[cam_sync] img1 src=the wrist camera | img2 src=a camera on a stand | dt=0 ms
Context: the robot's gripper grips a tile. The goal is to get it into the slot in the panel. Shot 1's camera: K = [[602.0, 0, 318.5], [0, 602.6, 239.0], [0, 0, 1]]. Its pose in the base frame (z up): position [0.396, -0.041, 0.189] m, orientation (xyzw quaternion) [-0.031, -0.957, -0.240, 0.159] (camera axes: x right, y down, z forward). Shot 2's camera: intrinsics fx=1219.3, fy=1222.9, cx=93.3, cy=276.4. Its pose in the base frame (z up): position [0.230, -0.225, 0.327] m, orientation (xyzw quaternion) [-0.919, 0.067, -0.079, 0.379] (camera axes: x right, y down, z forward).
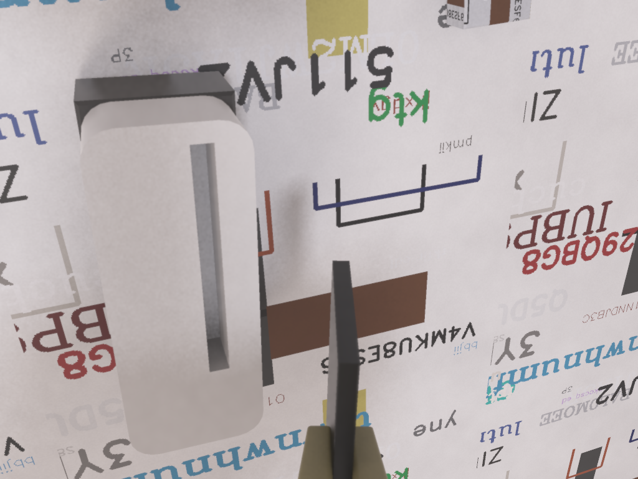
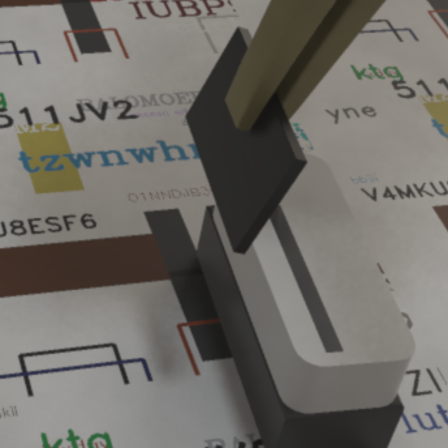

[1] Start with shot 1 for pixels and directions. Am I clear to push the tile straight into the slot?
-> No. Tilt the tile's tail end 17° right and 7° away from the camera, pivoting on its leading end. Shift the tile 19 mm left and 32 mm toward the camera. Then guide it straight in.
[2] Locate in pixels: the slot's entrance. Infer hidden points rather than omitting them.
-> (211, 268)
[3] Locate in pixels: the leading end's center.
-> (335, 369)
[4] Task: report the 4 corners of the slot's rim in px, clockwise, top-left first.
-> (189, 144), (214, 142), (229, 368), (209, 372)
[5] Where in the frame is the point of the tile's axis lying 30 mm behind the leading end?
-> (340, 456)
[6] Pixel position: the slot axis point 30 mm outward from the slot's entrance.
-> (234, 334)
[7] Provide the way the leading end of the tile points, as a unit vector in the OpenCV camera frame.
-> [-0.01, -0.46, 0.89]
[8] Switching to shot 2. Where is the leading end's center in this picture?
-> (212, 182)
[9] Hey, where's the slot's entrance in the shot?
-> (301, 274)
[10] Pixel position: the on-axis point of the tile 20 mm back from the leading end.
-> (241, 136)
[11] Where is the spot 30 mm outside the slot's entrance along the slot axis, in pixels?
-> (322, 207)
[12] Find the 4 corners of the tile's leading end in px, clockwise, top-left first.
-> (184, 116), (195, 119), (244, 254), (233, 252)
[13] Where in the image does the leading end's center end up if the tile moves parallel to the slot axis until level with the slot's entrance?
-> (202, 229)
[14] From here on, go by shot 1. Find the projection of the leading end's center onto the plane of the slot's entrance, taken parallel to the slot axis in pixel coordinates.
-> (311, 324)
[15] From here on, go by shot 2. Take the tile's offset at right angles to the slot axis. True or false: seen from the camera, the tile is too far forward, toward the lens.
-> False
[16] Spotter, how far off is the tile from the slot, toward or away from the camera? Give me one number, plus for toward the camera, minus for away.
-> -10 mm
